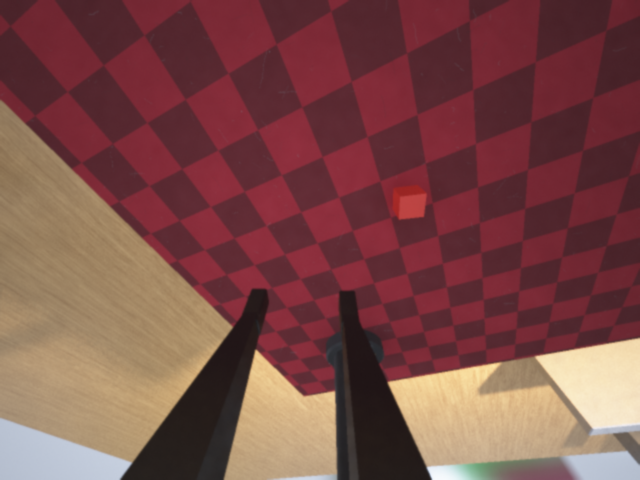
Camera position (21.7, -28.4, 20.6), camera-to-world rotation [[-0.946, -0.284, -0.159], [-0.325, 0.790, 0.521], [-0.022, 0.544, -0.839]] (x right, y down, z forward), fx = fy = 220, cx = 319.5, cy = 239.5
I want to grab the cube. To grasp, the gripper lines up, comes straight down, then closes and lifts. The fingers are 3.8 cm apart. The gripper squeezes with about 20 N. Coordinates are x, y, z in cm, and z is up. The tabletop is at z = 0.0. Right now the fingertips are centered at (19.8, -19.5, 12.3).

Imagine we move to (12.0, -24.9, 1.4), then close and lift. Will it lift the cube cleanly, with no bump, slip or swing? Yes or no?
No

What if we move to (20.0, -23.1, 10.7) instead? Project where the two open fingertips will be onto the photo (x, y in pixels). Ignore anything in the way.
(285, 225) and (359, 226)

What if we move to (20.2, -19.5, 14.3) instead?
(251, 325) and (333, 327)

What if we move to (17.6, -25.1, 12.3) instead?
(345, 221) and (436, 223)

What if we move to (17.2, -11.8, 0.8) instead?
(298, 270) and (330, 270)
